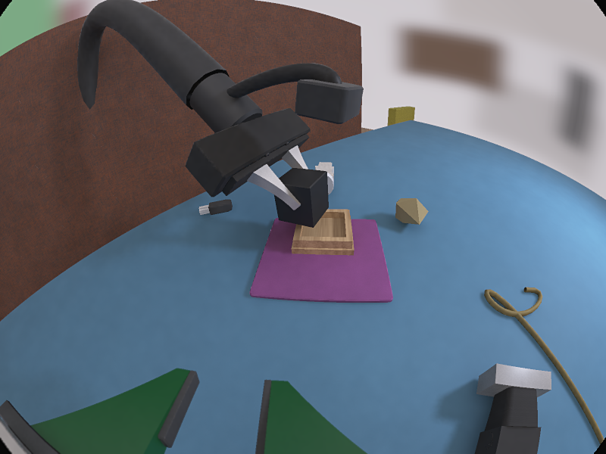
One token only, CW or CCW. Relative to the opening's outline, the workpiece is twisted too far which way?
CW

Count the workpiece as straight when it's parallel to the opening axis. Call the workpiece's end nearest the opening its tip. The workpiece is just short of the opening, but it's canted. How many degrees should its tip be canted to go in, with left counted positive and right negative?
+2.4°

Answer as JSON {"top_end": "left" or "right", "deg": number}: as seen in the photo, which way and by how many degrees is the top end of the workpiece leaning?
{"top_end": "left", "deg": 2.4}

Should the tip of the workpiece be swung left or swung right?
It should be swung left.

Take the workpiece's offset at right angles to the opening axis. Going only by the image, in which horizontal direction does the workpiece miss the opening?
Leftward

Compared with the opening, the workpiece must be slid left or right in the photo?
Right
